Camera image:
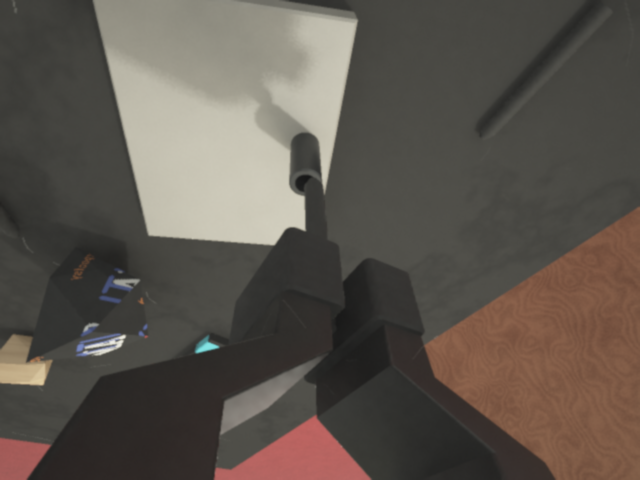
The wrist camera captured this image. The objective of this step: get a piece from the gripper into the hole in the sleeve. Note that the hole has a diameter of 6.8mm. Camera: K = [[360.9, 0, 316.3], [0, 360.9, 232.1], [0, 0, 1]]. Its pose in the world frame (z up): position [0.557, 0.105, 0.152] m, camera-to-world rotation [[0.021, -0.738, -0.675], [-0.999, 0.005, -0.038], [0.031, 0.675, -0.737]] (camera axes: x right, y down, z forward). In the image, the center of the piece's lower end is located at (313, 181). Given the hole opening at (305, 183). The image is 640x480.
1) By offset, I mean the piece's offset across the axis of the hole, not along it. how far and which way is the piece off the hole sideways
2.4 mm right
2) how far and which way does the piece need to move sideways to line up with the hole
2.4 mm left
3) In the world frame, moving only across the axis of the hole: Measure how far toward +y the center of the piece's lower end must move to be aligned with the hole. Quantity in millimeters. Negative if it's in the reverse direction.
2.2
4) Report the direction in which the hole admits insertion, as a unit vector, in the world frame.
[0.00, 0.00, -1.00]
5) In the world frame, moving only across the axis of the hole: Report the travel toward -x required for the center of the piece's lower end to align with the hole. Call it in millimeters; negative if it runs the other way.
3.8
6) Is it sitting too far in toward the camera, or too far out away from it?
Too far in toward the camera
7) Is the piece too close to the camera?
Yes.
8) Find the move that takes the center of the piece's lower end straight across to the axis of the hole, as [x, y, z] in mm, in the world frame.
[-3.8, 2.2, 0.0]
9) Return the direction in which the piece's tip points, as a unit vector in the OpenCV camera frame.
[-0.04, -0.68, 0.73]
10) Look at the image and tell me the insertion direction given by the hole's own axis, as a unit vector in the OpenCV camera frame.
[-0.03, -0.68, 0.74]
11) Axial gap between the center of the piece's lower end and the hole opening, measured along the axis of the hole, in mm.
4.1 mm
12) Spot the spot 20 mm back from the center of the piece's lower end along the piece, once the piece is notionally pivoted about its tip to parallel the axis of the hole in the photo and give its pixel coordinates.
(315, 226)
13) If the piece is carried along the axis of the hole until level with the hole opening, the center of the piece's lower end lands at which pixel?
(313, 173)
